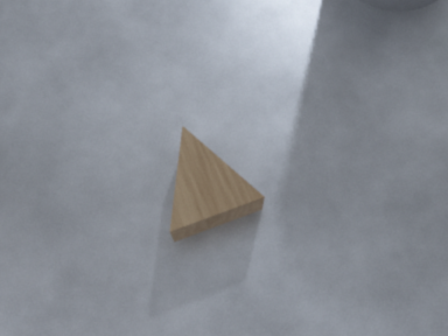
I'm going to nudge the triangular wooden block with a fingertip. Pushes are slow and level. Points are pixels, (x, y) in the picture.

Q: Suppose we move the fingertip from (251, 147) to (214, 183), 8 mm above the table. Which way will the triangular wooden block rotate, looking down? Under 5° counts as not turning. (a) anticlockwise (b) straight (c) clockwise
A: b
